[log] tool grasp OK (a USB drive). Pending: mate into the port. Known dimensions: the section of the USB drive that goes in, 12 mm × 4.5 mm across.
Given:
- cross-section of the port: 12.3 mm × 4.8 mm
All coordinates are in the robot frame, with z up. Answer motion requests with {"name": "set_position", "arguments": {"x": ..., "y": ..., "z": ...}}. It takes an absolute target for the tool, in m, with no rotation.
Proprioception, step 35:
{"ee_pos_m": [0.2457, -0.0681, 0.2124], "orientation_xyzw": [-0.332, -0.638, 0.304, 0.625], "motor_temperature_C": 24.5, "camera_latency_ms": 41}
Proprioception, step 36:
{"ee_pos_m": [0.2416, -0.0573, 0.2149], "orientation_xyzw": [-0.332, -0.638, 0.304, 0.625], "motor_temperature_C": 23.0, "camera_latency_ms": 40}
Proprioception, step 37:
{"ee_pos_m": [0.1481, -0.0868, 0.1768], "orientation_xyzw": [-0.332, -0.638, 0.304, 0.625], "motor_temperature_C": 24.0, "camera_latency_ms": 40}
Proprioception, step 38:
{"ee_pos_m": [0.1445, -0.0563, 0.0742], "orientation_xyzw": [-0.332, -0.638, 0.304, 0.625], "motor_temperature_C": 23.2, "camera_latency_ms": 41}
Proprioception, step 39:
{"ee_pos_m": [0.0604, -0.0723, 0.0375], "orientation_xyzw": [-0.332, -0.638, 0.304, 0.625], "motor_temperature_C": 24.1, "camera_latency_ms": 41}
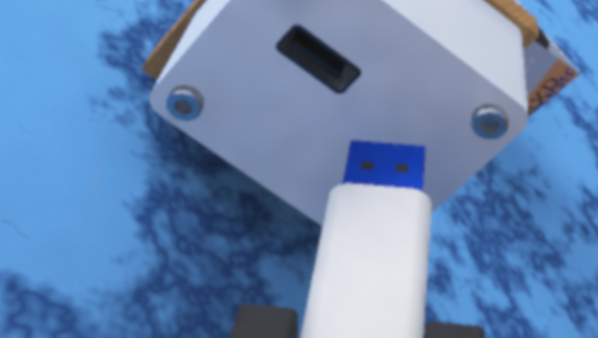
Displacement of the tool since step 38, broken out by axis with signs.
[-0.0841, -0.0160, -0.0367]
